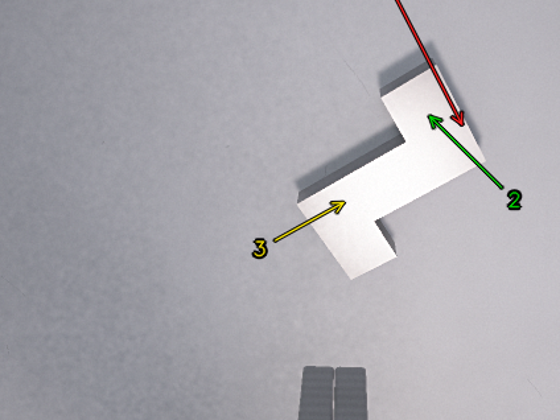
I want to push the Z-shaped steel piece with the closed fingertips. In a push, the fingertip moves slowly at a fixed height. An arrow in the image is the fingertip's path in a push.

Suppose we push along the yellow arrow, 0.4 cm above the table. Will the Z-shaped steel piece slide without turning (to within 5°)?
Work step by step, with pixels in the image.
The push goes from [275, 240] to [343, 202].
In the image, it goes mostly right.
The center of mass is at [388, 177].
The push's line passes through the center of mass.
Pushing right, through the center of mass, slides it with almost no turn.
Answer: Yes
